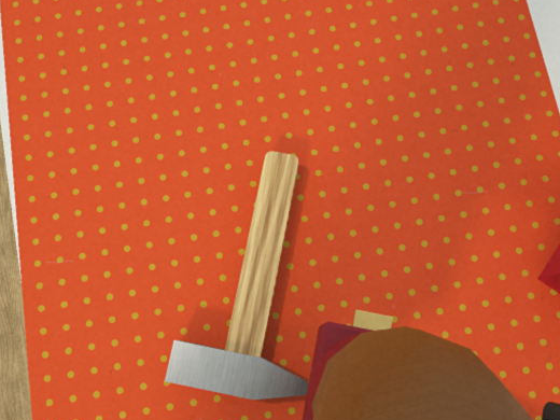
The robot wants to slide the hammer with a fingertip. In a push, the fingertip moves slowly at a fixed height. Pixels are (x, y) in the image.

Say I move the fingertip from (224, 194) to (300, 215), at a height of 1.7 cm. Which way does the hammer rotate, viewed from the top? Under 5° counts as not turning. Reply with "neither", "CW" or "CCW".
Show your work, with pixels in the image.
In the image, it goes mostly right.
The center of mass is at (236, 362).
The push's line passes above the center of mass.
Pushing right, above the center of mass, turns it clockwise.
Answer: CW
